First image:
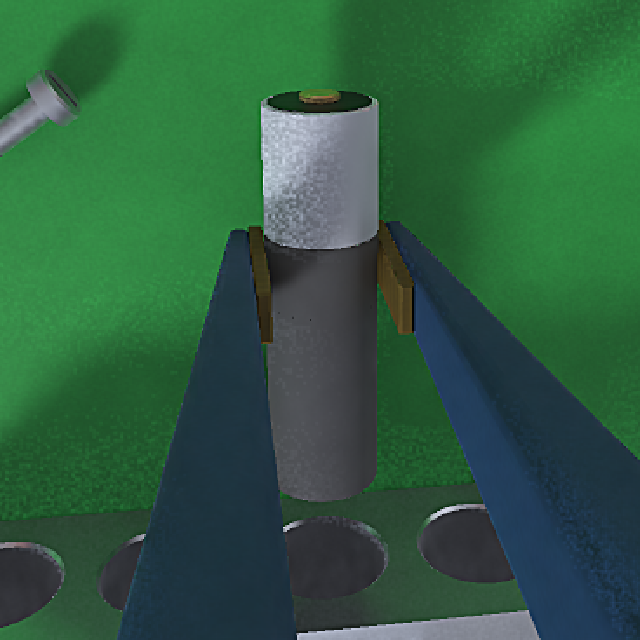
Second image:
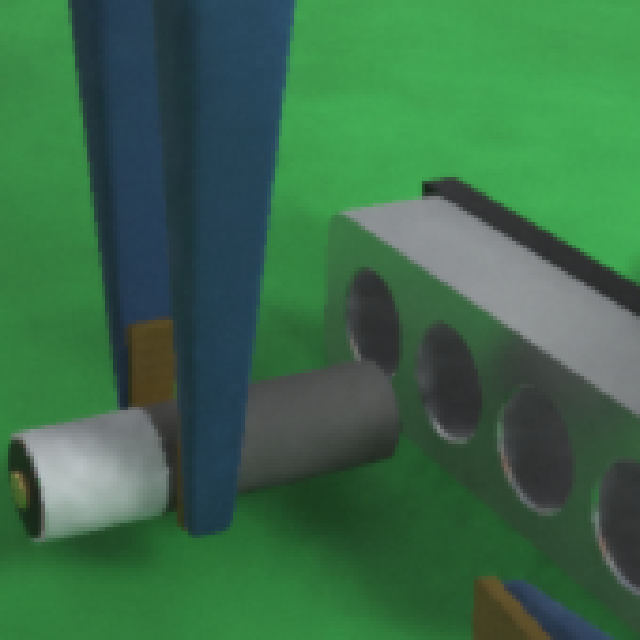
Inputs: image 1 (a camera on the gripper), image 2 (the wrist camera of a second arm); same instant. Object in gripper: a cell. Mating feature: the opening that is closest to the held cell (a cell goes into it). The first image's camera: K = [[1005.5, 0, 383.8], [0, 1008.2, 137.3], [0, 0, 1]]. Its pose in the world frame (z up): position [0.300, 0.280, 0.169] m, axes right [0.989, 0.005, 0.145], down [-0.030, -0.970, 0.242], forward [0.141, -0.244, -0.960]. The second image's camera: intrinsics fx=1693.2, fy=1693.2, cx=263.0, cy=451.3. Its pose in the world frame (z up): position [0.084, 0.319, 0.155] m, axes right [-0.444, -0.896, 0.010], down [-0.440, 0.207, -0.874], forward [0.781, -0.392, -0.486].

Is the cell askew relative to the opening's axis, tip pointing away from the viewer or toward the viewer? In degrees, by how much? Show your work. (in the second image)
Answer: If it were straight, the cell would be seen about 63° from end-on
It's seen about 63° from end-on
Its back end leans 63 - 63 = 0°
So: 0°
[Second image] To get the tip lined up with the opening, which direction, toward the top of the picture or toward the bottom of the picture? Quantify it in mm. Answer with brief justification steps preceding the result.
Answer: Tip at (375, 409), opening at (447, 382)
Gap along the axis ≈ 14.7 mm
Pushed straight in, it lands at (446, 393)
Its miss has a component of 10.1 px toward the bottom of the picture
Scale that way ≈ 5.57 px/mm
Offset = 10.1 / 5.57 = 1.8 mm
So: Up, 1.8 mm
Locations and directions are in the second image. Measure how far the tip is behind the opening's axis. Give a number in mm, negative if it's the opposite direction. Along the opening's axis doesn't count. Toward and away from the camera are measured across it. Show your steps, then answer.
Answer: The second image: tip at (375, 409), opening at (447, 382)
The first image: tip at (323, 472), opening at (325, 555)
Let g be the gap along the axis, d the offset away from the second image's camera, and s the offset downward in the second image
s ≈ 1.8 mm
In the second image it looks 13.4 mm out along the axis: 0.87 g + 0.49 d = 13.4
In the first image it looks -0.1 mm across the axis (right is positive): 0.81 d - 0.58 s = -0.1
Solving: g = 14.7 mm, d = 1.2 mm
So: 1.2
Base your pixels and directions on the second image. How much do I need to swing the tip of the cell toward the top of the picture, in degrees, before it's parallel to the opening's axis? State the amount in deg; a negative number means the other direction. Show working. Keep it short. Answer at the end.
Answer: Tip at (375, 409)
50 mm back along its center line: (111, 469)
If it were straight, that would be at (111, 469)
The difference has a component of 0.0 px toward the bottom of the picture
At about 6.07 px/mm, that's 0.0 / 6.07 = 0.0 mm
Its back end leans asin(0.0 / 50) = 0° that way
So: 0
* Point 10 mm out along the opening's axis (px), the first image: (324, 503)
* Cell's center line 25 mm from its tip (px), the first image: (322, 337)
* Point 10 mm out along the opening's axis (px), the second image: (399, 393)
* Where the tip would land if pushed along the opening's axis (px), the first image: (324, 547)
